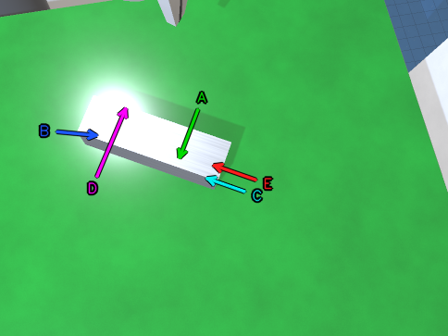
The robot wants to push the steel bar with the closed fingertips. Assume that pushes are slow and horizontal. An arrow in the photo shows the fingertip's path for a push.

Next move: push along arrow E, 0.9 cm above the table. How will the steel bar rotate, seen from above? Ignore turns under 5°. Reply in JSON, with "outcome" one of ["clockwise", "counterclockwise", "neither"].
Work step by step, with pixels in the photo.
The push goes from [255, 179] to [214, 165].
In the photo, it goes mostly left.
The center of mass is at [154, 143].
The push's line passes through the center of mass.
Pushing left, through the center of mass, slides it with almost no turn.
Answer: {"outcome": "neither"}
